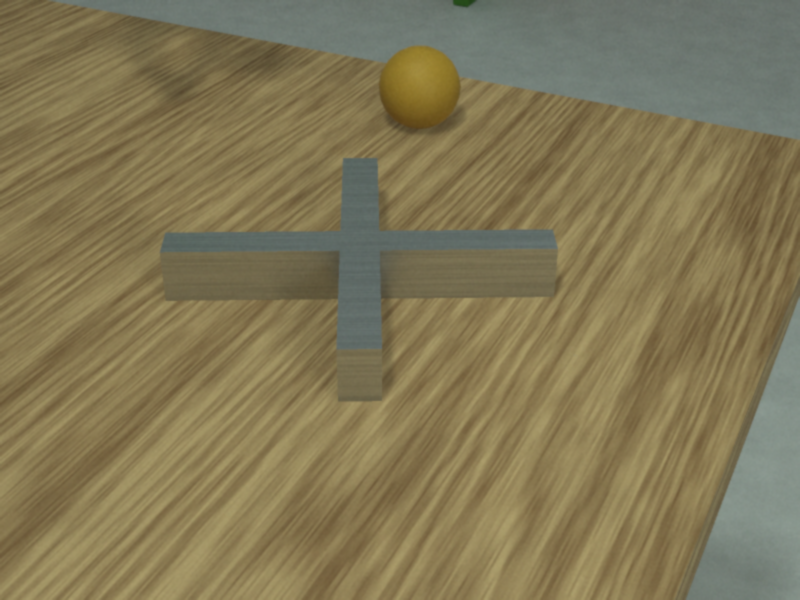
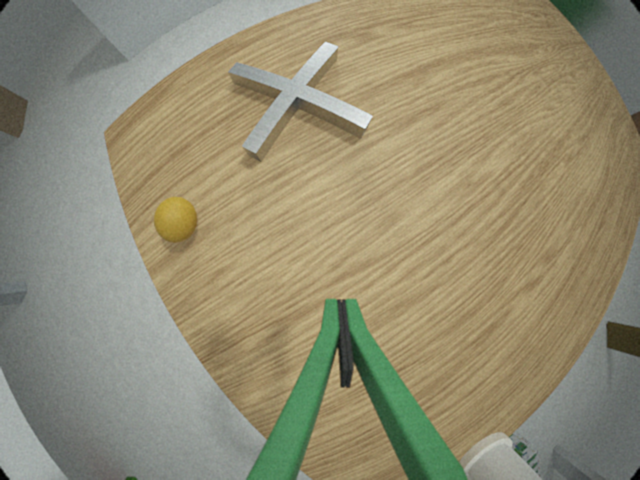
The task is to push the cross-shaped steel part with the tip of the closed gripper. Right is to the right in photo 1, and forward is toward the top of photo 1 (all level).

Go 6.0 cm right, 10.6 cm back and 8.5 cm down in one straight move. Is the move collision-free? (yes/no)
yes
